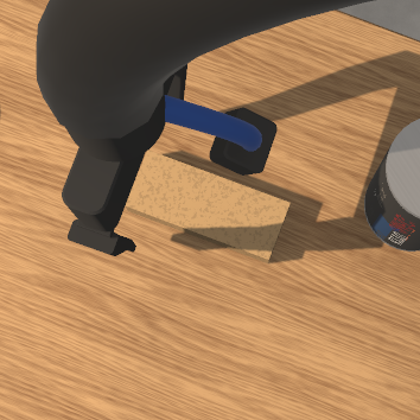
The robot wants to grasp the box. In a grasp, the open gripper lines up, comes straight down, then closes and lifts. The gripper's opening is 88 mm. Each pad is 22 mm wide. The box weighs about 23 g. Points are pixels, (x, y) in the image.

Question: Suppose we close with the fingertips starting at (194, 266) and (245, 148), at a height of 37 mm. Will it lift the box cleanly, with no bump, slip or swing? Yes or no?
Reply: No
